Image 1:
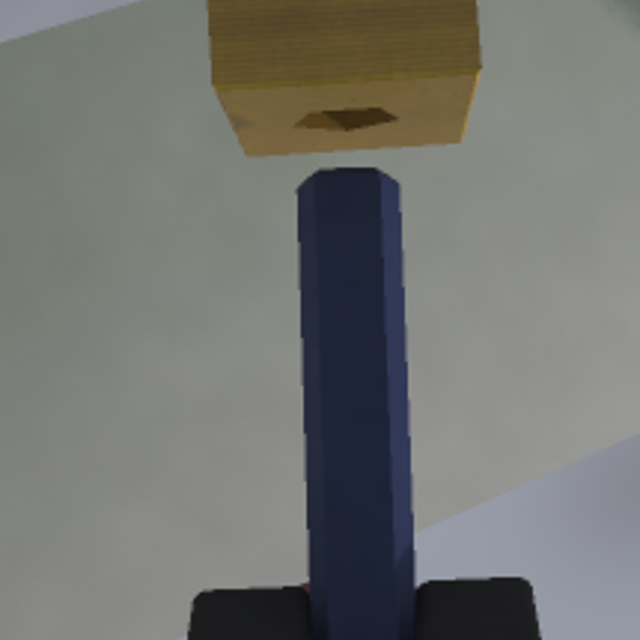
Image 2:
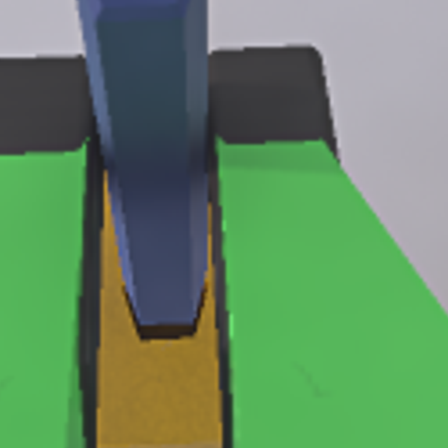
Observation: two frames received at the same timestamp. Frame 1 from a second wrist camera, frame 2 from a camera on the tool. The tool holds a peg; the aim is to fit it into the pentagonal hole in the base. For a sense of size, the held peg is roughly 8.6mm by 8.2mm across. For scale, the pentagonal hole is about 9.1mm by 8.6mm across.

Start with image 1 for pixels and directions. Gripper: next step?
It's lined up and straight, so guide it straight in.
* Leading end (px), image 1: [347, 175]
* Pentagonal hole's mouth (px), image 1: [345, 119]
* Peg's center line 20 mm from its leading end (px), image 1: [356, 418]
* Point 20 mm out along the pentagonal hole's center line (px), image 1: [362, 361]
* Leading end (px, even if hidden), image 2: [165, 287]
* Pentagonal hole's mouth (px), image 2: [166, 300]
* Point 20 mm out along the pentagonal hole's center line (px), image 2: [154, 239]
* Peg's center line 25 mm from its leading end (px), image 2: [159, 212]
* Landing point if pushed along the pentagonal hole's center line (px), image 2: [167, 300]
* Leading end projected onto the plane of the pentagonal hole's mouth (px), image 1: [343, 119]
